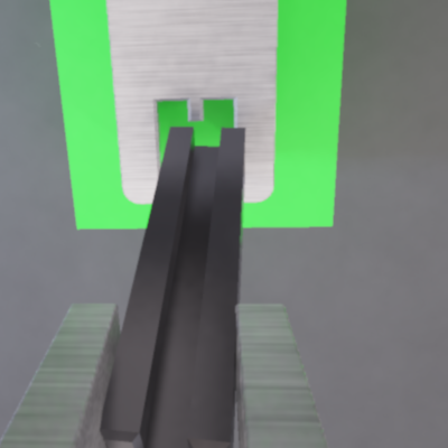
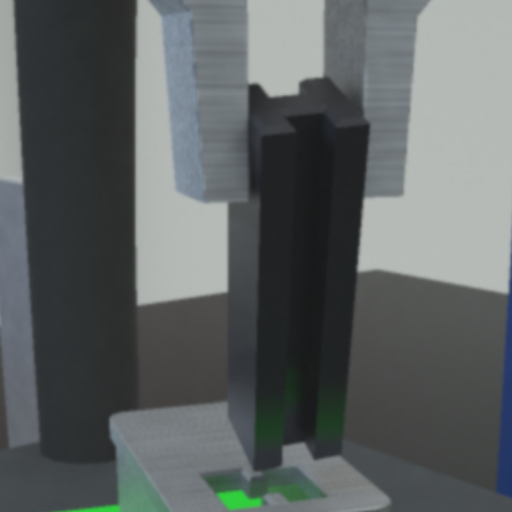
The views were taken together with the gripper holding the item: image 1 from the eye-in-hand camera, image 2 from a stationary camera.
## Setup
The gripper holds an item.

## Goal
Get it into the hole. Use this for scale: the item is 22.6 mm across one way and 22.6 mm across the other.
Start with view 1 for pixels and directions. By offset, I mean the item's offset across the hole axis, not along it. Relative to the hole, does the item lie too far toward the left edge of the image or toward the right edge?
It lies too far toward the right edge.
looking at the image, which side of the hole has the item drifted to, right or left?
right
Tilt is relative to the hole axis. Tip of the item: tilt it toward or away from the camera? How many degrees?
Away, 21°
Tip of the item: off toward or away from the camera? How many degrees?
Toward, 21°
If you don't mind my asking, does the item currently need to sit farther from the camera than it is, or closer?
closer
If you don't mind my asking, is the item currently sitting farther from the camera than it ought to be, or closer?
farther
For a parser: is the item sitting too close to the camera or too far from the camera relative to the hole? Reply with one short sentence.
It is too far from the camera.
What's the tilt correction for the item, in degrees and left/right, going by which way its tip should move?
3° left
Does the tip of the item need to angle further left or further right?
Further left
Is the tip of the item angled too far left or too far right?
Too far right
